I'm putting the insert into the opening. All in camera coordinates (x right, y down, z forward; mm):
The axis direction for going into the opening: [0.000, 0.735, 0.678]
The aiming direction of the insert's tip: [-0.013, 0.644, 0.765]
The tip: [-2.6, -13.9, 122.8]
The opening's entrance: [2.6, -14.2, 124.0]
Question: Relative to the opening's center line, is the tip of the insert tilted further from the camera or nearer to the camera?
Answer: further

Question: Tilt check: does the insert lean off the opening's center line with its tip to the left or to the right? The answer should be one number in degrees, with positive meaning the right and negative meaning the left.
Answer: -1

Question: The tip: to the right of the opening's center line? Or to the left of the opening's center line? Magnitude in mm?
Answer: left, 5 mm

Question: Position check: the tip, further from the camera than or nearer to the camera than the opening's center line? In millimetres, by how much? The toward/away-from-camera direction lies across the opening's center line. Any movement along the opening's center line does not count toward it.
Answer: nearer, 1 mm
